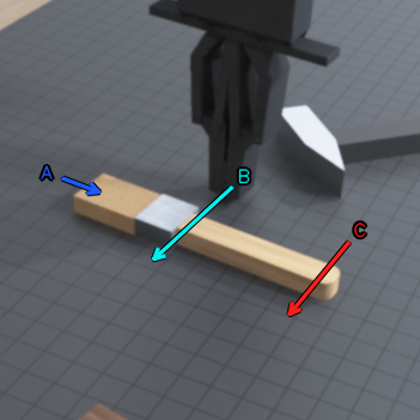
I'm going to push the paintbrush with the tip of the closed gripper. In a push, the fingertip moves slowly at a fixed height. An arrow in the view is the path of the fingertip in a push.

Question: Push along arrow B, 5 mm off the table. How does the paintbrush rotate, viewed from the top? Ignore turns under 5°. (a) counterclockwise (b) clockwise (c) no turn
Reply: a
